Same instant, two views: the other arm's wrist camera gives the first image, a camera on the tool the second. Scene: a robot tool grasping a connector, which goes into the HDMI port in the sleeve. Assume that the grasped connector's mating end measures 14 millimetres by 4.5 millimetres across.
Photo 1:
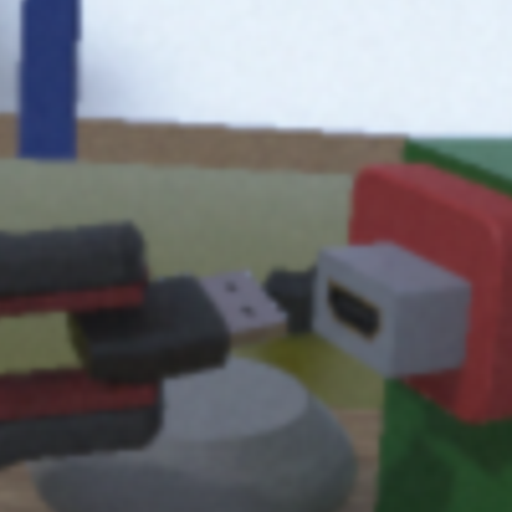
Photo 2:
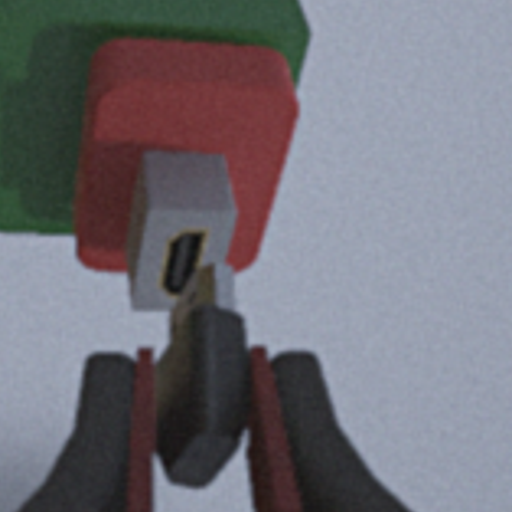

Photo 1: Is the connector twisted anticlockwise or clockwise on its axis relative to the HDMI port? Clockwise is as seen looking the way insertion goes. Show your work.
Across its tip, its midline runs from [265, 320] to [267, 294]
Matched to the HDMI port, that would run from [267, 321] to [265, 292]
So it's rolled about 15° clockwise
=> clockwise

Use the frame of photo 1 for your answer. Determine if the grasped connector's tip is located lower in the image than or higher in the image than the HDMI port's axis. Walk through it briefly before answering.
Tip at [266, 307], HDMI port at [352, 311]
Gap along the axis ≈ 11.1 mm
Pushed straight in, it lands at [333, 299]
Its miss has a component of 14.1 px toward the top of the picture
Scale that way ≈ 6.83 px/mm
Offset = 14.1 / 6.83 = 2.1 mm
=> higher

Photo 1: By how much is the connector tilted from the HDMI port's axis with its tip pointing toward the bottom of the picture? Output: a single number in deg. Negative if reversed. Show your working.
Tip at [266, 307]
20 mm back along its center line: [136, 333]
If it were straight, that would be at [137, 321]
The difference has a component of 11.6 px toward the bottom of the picture
At about 7.27 px/mm, that's 11.6 / 7.27 = 1.6 mm
Its back end leans asin(1.6 / 20) = 5° that way, so its tip points toward the top of the picture
=> -5

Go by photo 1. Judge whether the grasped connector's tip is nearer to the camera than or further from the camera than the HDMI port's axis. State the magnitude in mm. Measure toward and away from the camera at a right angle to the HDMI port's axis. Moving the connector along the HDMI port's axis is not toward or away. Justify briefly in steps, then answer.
Photo 1: tip at [266, 307], HDMI port at [352, 311]
Photo 2: tip at [197, 294], HDMI port at [181, 264]
Let g be the gap along the axis, d the offset away from photo 1's camera, and s the offset downward in photo 1
s ≈ -2.1 mm
In photo 1 it looks 12.3 mm out along the axis: 0.87 g + 0.5 d = 12.3
In photo 2 it looks 4.5 mm out along the axis: 0.74 g - 0.66 d + 0.07 s = 4.5
Solving: g = 11.1 mm, d = 5.4 mm
=> further, 5.4 mm
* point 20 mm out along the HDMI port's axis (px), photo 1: [228, 326]
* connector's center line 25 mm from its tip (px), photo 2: [201, 441]
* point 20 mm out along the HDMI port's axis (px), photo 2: [197, 371]
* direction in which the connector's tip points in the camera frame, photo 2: [0.00, -0.55, 0.83]
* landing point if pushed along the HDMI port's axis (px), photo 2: [187, 237]

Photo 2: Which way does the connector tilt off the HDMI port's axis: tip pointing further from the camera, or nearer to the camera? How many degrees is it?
further, 4°
